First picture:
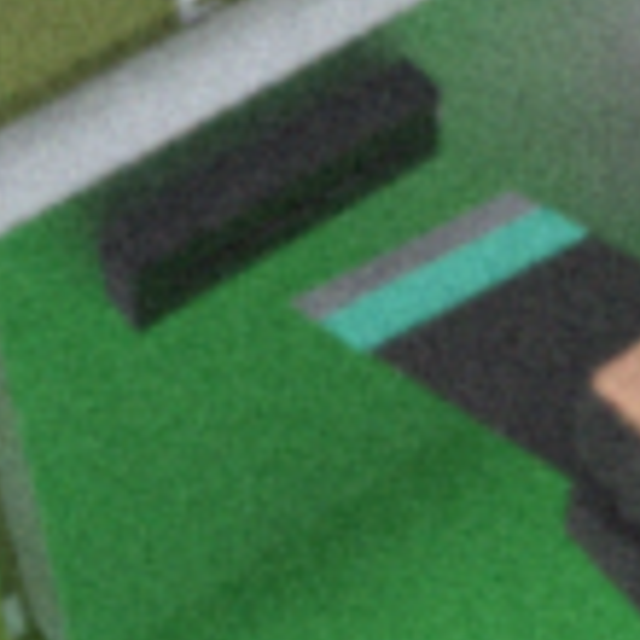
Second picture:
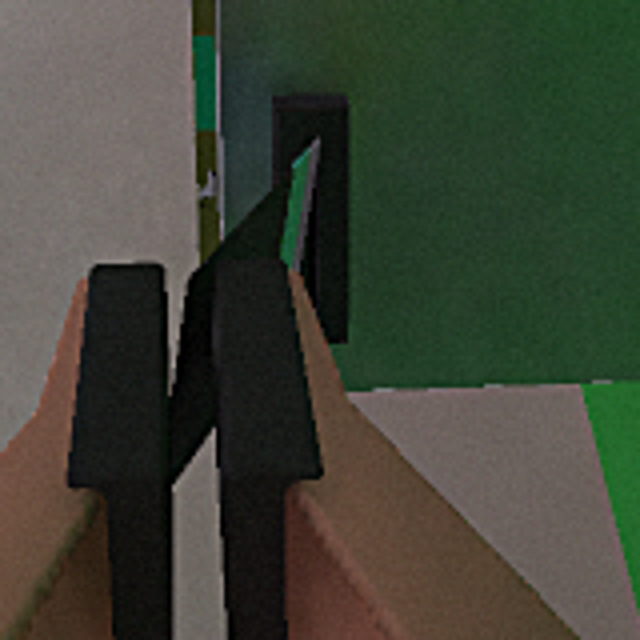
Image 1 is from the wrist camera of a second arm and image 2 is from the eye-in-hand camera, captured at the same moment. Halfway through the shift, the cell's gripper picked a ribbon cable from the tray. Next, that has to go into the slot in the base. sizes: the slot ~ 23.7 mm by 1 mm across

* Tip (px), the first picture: (404, 246)
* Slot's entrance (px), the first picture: (294, 211)
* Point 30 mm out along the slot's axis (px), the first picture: (521, 455)
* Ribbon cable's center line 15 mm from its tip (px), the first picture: (523, 314)
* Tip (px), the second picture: (303, 232)
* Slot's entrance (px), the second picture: (312, 230)
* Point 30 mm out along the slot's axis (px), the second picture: (340, 353)
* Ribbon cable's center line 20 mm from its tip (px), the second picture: (248, 301)
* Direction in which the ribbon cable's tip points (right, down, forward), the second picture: [0.34, -0.24, 0.91]
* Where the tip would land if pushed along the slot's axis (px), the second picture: (296, 199)
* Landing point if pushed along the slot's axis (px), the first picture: (335, 173)
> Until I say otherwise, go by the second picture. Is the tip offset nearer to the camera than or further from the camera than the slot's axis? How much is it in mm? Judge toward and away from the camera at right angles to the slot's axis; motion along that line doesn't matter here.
4.5 mm nearer
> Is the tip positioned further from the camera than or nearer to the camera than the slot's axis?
Nearer
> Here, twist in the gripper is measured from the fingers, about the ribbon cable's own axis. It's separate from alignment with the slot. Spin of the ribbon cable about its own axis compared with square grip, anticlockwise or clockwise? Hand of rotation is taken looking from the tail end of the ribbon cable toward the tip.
Clockwise
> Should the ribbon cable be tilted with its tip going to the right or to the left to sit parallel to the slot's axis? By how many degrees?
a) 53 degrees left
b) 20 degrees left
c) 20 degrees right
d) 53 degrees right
b
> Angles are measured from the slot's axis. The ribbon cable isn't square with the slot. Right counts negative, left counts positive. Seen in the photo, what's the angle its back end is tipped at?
20°
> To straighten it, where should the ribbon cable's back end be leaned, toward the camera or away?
It should be leaned away from the camera.
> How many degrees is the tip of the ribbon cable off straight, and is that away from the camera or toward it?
8°, away from the camera
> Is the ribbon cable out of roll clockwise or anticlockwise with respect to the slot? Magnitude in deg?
9 degrees clockwise
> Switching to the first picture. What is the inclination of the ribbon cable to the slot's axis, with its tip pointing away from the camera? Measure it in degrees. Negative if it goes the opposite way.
19
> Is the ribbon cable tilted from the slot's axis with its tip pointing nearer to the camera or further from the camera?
Further
